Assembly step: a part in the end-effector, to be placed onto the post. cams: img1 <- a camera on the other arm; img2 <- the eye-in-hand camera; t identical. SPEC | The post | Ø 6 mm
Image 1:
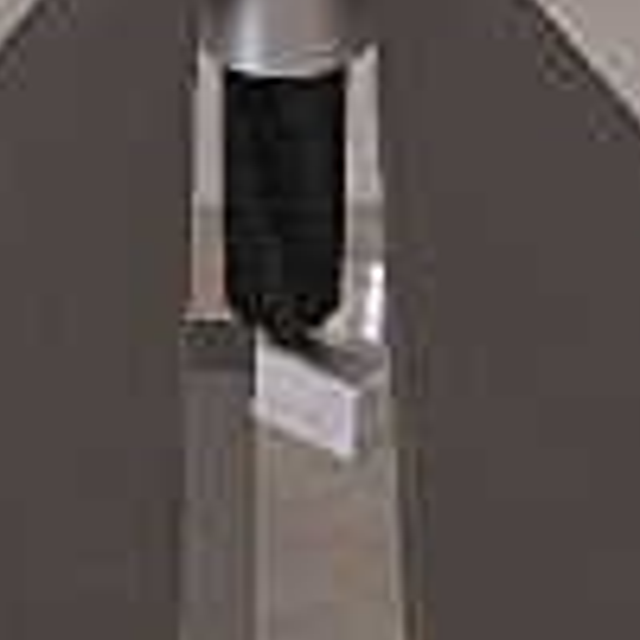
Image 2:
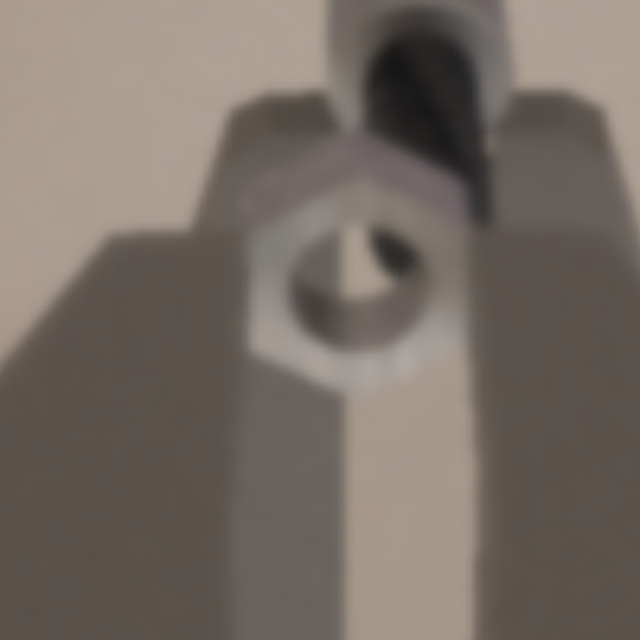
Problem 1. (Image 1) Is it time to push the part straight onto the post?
Not yet. Swing the part's tail end 3° to the right, pivoting on its leading end. Move the part 4 mm to the left and 1 mm nearer to the camera. Then push it straight on.

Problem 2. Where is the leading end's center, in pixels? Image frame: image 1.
(355, 305)

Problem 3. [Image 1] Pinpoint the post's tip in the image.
(283, 295)

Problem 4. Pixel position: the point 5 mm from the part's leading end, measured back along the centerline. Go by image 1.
(349, 378)

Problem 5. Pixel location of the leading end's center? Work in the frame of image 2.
(352, 235)

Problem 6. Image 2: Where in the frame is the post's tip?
(431, 236)

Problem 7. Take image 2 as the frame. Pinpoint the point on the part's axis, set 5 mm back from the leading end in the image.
(359, 289)

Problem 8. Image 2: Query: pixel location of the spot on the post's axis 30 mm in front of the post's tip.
(455, 586)

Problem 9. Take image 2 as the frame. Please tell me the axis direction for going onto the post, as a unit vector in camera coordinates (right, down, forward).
[-0.01, -0.44, 0.90]

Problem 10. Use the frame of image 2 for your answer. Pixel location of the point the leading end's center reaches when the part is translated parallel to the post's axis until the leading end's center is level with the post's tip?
(352, 221)

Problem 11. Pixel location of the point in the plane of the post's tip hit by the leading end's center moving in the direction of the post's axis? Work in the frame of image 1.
(356, 283)
